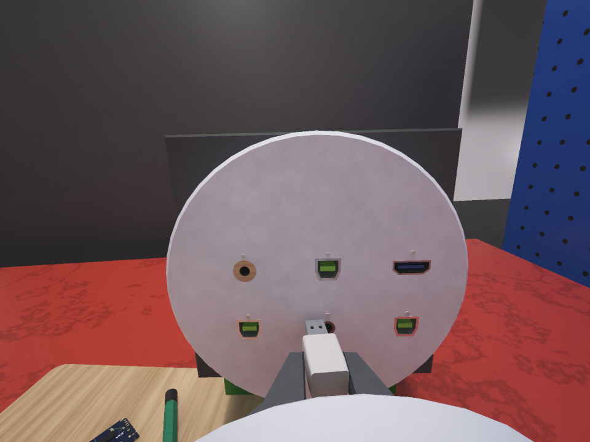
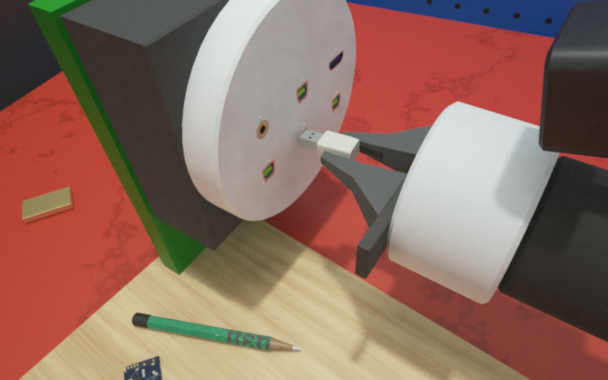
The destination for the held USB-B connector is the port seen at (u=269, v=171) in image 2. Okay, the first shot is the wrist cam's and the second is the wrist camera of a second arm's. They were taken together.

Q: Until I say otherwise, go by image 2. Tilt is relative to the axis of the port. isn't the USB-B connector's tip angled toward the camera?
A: yes
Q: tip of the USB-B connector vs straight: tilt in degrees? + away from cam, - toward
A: -2°
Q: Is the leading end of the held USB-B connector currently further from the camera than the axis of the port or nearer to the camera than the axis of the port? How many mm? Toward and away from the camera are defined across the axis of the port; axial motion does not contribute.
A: 16.7 mm further
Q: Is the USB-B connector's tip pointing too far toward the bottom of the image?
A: Yes
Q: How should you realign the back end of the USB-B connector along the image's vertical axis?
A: Tilt it down
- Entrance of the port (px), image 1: x=249, y=329
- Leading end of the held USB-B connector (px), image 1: x=313, y=327
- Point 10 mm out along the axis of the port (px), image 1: x=245, y=345
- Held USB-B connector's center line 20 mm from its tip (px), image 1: x=322, y=359
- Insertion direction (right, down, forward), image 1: [0.00, -0.26, 0.96]
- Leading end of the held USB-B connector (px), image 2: x=302, y=138
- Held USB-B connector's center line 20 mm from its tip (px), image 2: x=335, y=147
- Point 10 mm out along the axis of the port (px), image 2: x=284, y=178
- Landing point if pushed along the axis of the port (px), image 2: x=298, y=136
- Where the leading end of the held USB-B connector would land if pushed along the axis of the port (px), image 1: x=313, y=322
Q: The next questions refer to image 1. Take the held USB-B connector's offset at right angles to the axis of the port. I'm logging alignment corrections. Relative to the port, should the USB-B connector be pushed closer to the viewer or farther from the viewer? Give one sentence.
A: It should be pushed farther from the viewer.
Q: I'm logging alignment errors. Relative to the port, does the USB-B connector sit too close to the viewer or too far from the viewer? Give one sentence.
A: It sits too close to the viewer.
